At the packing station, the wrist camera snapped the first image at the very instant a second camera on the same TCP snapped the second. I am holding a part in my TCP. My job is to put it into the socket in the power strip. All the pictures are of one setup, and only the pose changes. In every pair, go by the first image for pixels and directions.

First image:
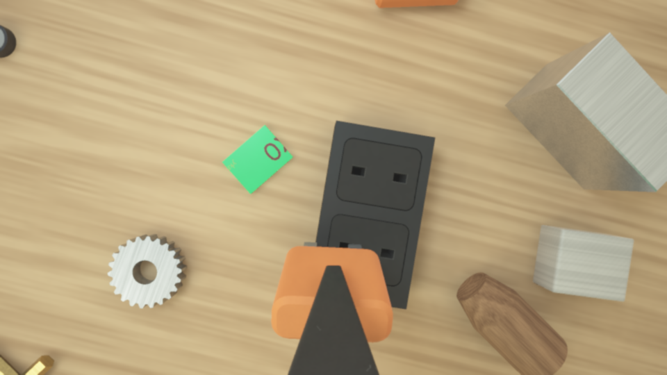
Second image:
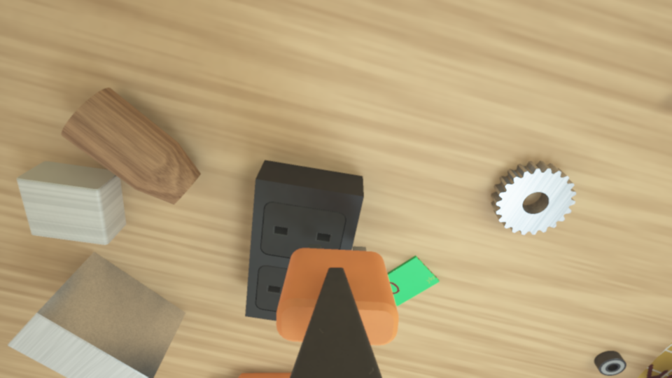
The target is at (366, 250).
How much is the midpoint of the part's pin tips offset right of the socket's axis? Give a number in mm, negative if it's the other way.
-18
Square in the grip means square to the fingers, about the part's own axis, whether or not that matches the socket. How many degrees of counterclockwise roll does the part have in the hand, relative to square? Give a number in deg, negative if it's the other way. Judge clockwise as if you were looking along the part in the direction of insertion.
-3
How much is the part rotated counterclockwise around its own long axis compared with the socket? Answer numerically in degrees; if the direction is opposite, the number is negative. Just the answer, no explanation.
+7
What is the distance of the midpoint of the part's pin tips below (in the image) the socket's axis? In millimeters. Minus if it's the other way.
-3
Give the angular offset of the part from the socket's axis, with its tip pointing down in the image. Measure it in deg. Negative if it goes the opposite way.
-14
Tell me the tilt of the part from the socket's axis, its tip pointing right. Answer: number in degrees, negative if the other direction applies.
+2
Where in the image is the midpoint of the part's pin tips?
(332, 246)

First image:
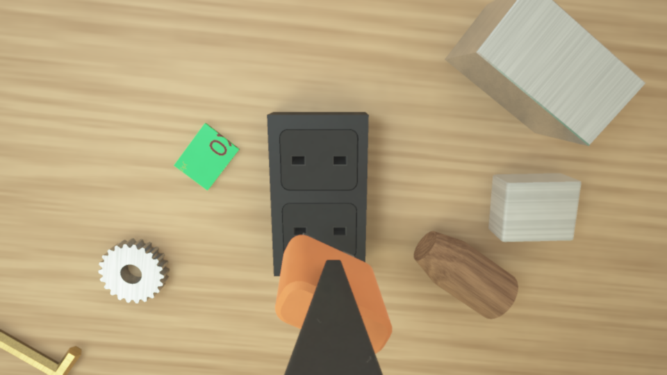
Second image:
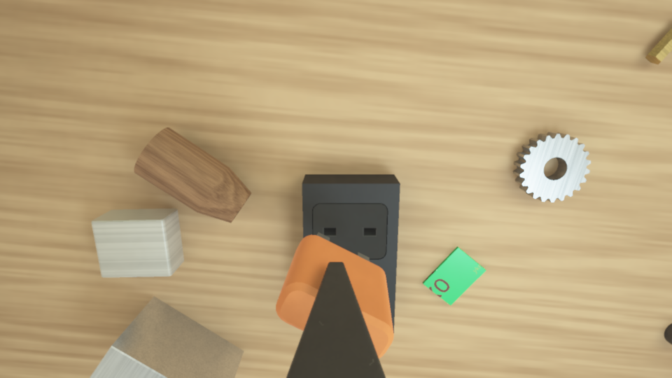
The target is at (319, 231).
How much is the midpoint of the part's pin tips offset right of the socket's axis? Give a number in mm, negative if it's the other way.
+5
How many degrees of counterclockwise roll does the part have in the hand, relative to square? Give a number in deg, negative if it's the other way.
-27
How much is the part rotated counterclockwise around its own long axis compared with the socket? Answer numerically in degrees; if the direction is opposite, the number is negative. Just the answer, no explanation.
-27
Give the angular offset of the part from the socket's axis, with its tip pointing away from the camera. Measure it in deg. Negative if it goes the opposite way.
+1
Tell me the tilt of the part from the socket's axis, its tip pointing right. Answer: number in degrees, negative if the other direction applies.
-3
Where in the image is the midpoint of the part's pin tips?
(327, 247)

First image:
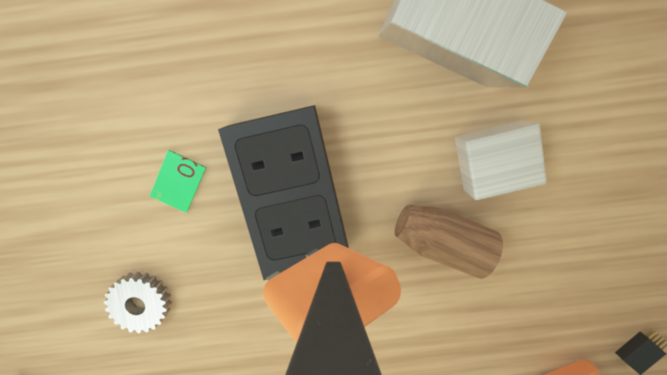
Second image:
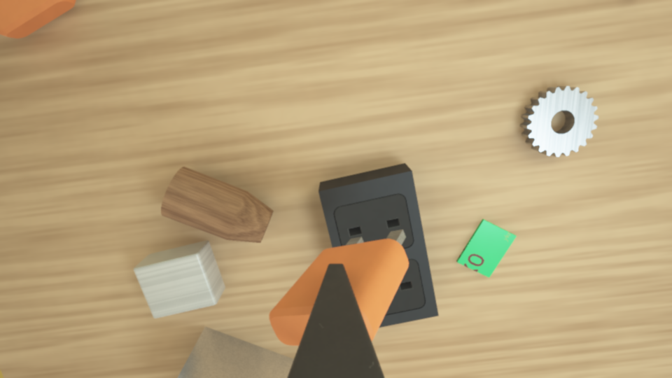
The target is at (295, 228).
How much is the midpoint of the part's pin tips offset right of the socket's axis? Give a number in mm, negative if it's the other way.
+3
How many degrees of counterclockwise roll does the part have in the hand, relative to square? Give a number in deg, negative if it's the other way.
+20
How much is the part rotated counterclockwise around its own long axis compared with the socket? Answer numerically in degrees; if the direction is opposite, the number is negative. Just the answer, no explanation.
+9
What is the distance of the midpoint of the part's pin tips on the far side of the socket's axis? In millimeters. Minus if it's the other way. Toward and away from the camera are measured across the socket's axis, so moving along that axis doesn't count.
+7
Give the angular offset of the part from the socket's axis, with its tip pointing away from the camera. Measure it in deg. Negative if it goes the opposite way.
+16
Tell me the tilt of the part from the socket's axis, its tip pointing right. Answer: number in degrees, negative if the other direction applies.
-21
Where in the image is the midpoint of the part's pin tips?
(293, 265)

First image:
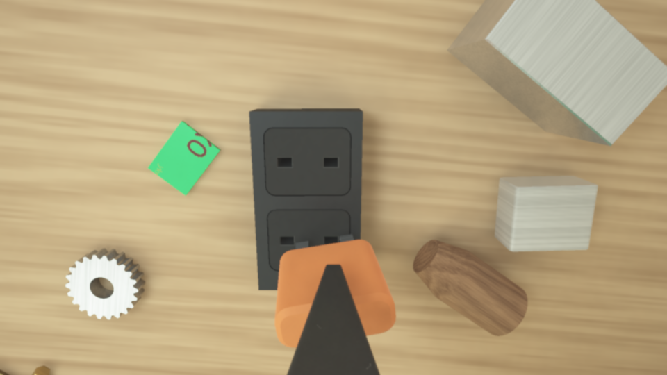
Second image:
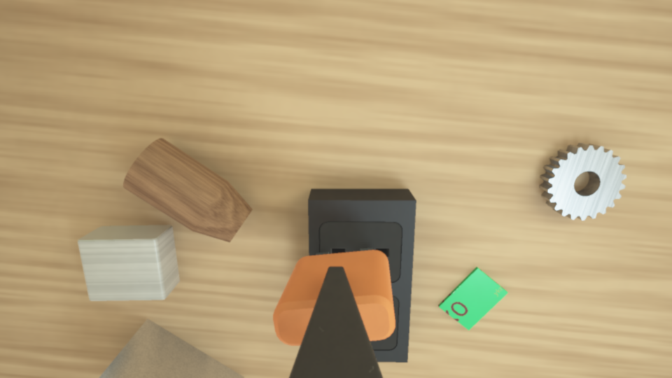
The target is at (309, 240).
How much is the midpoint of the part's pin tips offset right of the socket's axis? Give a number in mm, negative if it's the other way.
+8
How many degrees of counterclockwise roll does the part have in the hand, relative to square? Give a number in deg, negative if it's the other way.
+8
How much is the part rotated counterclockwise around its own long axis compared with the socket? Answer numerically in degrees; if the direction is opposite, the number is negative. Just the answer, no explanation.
+8
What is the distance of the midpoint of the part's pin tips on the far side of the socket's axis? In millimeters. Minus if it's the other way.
-1
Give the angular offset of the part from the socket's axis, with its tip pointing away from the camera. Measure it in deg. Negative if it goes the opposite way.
-2
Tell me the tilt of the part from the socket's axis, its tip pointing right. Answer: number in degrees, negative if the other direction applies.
-5
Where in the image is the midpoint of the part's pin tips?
(324, 241)

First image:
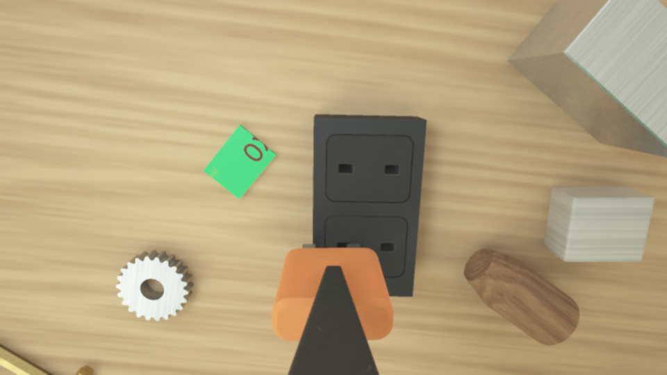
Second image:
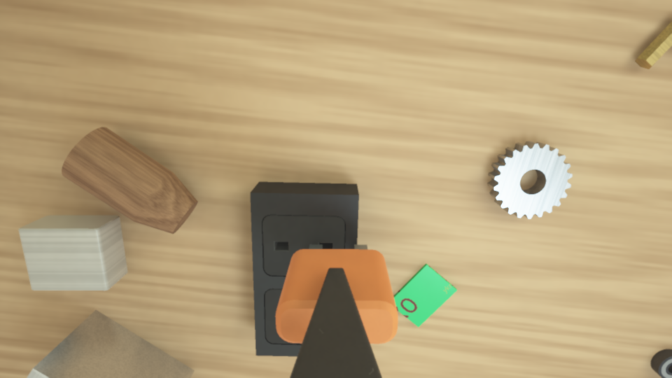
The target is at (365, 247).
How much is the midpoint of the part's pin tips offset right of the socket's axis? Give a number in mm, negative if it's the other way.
-17
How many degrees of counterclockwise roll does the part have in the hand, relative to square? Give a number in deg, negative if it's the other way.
0
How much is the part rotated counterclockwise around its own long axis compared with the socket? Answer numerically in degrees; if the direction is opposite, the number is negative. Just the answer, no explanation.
+1
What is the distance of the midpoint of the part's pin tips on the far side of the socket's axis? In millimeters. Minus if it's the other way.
-2
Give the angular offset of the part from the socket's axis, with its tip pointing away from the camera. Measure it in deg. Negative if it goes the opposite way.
0
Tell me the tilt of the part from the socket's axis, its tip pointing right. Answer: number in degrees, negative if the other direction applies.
0
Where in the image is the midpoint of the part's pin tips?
(331, 247)

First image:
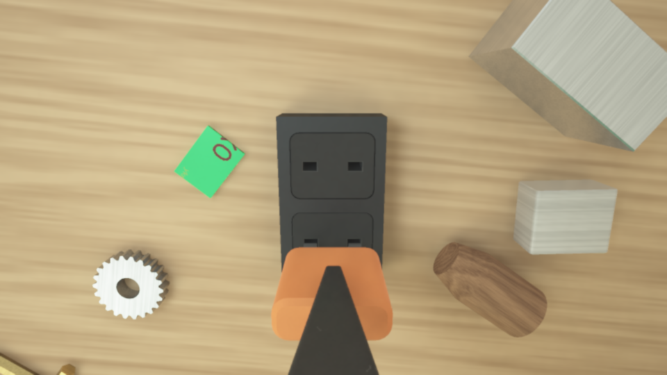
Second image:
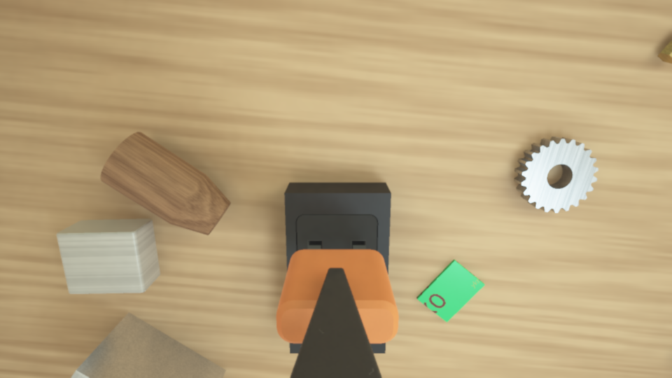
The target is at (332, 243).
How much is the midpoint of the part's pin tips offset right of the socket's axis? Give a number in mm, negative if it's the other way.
0
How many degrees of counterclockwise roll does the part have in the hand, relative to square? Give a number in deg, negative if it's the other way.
0
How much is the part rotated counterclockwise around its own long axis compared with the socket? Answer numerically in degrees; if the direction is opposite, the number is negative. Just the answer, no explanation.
0
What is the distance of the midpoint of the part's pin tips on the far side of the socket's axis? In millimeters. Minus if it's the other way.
0
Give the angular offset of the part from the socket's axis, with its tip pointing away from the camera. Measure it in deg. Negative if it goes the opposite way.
0
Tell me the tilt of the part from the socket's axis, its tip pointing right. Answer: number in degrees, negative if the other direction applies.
0
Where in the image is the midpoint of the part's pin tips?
(332, 246)
